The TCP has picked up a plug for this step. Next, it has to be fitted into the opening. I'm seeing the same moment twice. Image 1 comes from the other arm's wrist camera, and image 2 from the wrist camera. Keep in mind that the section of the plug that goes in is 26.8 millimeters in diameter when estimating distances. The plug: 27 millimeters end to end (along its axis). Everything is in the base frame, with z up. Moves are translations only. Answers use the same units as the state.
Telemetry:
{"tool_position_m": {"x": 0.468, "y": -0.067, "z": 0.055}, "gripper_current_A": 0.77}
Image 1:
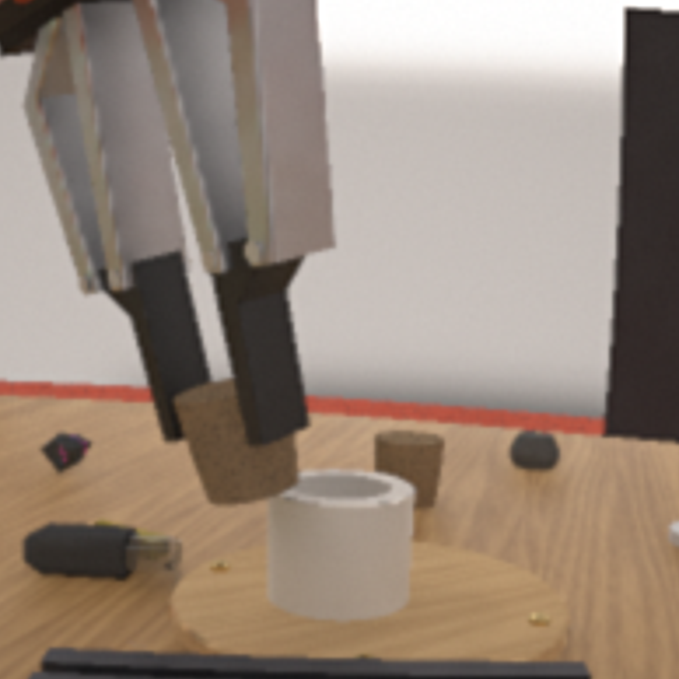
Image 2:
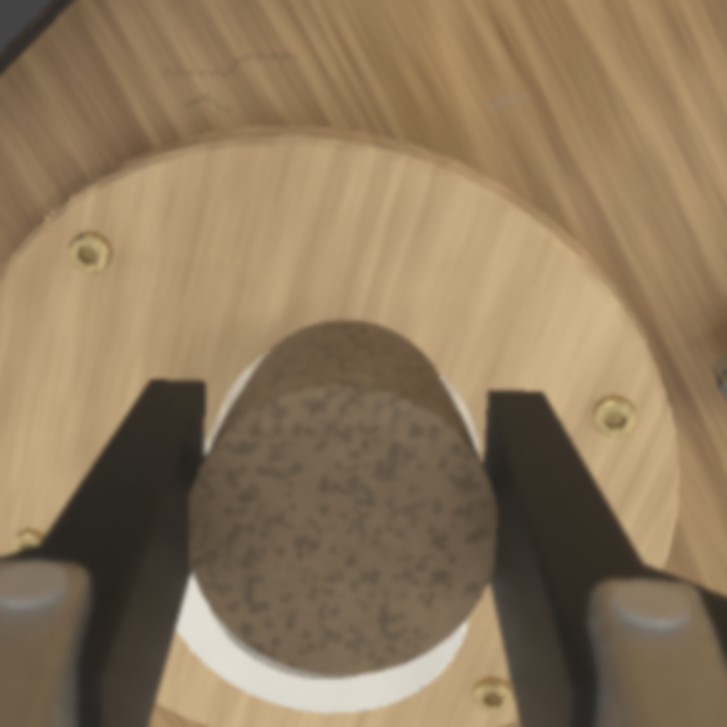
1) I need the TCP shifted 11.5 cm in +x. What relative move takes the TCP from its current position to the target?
{"x": 0.115, "y": 0.000, "z": 0.000}
